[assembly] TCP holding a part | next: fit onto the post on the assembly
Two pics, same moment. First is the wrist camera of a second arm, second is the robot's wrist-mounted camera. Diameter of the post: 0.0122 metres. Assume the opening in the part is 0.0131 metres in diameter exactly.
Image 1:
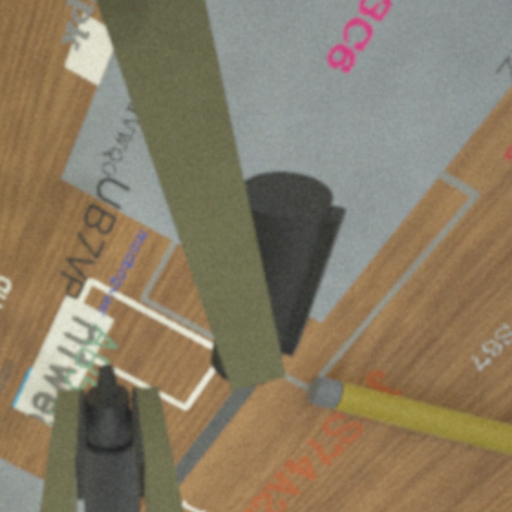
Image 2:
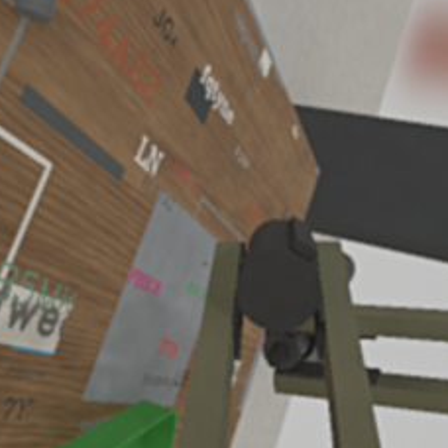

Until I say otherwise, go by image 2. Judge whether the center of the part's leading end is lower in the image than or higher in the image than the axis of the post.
higher
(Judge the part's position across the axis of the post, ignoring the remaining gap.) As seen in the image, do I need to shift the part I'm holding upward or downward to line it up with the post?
downward
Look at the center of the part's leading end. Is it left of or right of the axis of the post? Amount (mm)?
right, 1.8 mm
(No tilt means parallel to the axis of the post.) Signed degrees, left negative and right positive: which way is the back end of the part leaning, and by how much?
+15°
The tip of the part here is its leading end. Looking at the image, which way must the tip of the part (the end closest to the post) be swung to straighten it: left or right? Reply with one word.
right
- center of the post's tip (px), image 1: [106, 368]
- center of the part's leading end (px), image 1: [244, 362]
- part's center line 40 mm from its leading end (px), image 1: [284, 196]
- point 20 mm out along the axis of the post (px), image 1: [102, 289]
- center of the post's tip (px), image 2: [273, 362]
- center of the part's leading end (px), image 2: [278, 248]
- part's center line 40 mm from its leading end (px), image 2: [278, 290]
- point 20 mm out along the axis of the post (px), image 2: [251, 394]
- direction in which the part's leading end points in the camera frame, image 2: [0.02, -0.23, 0.97]
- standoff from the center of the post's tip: 2.0 mm
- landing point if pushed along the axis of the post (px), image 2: [280, 247]
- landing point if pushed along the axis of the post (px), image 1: [243, 369]
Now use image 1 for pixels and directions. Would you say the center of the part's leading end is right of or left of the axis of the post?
right
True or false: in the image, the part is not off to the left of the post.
True
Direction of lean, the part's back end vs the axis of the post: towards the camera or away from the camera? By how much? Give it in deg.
towards, 15°
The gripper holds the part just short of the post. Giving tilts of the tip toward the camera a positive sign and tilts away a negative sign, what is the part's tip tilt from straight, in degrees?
-15°
